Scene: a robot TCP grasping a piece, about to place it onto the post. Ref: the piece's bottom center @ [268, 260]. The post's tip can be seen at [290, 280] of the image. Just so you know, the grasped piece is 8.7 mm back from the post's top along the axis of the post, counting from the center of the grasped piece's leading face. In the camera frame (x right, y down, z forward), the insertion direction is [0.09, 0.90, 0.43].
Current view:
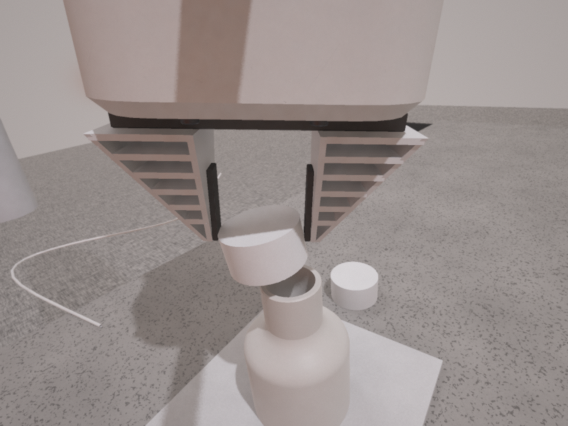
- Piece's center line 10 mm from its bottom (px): [262, 239]
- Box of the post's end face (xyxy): [260, 263, 319, 300]
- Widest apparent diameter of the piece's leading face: 80 px
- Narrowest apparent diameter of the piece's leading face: 43 px
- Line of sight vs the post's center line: 53 degrees
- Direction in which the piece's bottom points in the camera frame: [0.21, 0.88, 0.42]
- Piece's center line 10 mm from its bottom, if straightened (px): [265, 238]
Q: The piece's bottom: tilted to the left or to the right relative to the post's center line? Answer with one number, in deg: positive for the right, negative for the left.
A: 7
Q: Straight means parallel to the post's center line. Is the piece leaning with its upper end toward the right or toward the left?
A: Its upper end is leaning toward the left.
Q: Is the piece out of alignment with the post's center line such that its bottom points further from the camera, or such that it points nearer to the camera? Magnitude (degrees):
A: 1 degree nearer
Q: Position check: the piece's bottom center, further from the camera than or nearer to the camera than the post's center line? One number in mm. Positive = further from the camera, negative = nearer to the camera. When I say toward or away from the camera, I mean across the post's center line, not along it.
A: 2.8
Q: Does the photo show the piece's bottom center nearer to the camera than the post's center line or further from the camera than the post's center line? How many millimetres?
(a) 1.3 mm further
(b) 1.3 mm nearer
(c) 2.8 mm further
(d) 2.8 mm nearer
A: c
